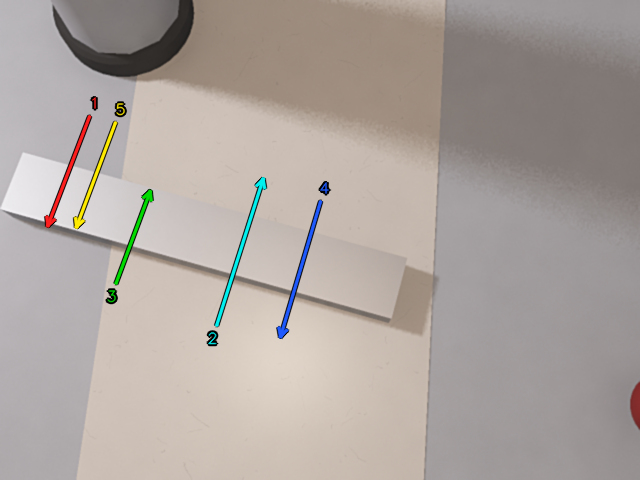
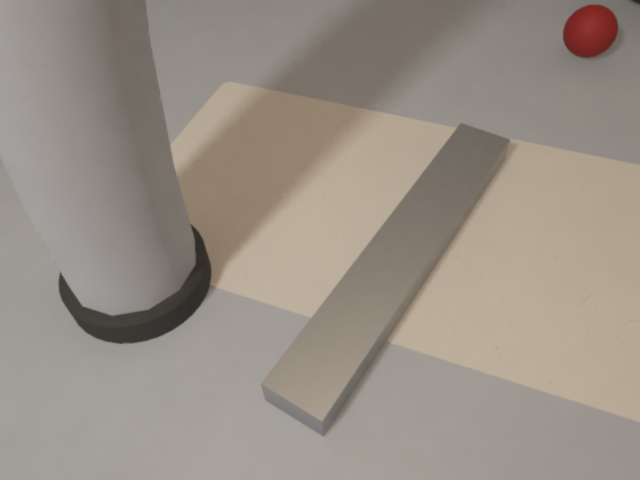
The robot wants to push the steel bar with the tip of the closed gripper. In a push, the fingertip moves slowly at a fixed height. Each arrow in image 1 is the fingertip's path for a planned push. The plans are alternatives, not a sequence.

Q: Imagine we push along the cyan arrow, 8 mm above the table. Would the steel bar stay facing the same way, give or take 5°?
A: No

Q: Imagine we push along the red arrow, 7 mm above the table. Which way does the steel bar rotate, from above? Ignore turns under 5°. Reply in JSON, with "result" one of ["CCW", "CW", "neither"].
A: {"result": "CCW"}

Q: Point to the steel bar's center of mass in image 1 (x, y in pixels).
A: [204, 237]

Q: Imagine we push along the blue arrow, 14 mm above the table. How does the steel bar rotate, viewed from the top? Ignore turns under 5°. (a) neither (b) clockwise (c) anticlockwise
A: b

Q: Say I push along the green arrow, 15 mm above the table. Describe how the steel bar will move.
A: It slides, and turns clockwise by about 20° (seen from above).
